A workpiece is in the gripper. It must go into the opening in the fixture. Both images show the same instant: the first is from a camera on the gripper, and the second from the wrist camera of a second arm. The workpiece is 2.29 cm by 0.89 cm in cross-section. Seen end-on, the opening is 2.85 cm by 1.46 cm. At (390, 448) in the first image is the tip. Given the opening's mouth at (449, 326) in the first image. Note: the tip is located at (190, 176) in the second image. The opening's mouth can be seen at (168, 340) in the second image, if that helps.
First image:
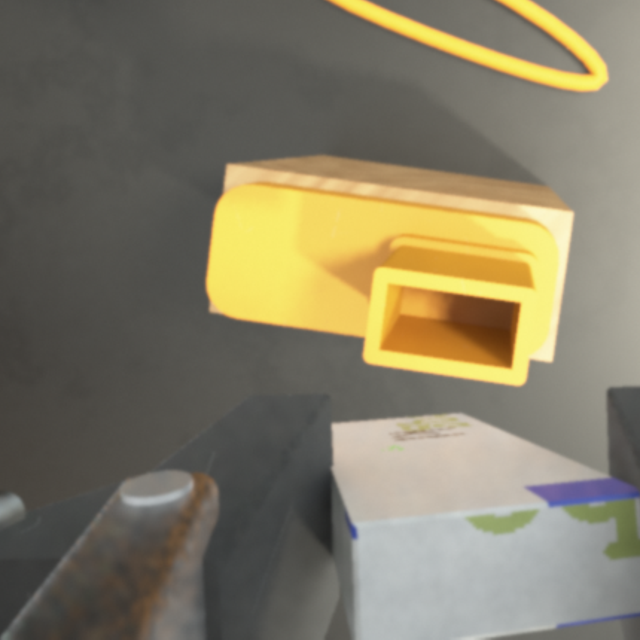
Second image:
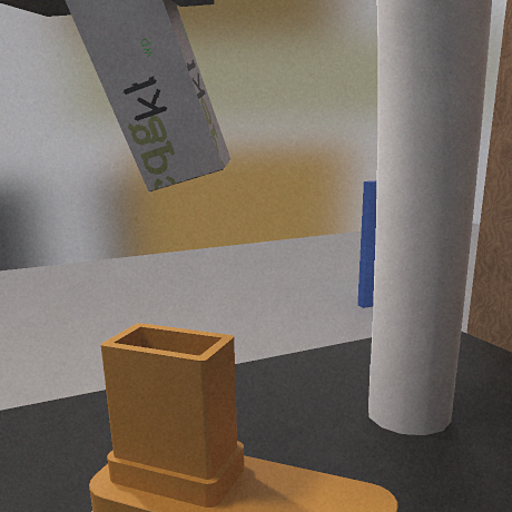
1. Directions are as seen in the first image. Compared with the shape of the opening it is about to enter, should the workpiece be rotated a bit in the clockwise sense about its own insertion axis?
Yes
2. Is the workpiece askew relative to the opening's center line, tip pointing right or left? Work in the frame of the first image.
Left
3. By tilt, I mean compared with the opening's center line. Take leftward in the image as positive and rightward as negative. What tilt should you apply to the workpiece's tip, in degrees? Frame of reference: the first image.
-10°
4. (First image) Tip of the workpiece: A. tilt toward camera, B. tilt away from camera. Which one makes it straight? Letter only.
A
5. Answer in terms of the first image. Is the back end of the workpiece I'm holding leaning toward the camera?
Yes.
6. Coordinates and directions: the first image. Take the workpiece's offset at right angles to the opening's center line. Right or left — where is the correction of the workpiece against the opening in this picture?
Right
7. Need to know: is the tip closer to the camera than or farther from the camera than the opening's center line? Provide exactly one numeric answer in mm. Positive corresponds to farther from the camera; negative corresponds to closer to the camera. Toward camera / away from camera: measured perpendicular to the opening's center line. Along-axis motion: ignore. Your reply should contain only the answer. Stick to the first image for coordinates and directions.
+10
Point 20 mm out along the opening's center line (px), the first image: (443, 350)
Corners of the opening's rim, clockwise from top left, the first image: (387, 282), (522, 301), (512, 369), (378, 350)
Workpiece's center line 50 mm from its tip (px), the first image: (454, 514)
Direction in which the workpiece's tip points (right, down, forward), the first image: [-0.21, 0.18, 0.96]
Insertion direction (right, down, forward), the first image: [0.04, -0.05, 1.00]
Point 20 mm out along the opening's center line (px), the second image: (163, 274)
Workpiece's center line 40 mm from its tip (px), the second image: (128, 21)
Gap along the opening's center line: 46 mm
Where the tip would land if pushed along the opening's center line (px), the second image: (198, 331)
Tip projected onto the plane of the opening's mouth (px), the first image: (420, 367)
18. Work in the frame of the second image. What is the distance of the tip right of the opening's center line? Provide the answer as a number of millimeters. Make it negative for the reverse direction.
+9
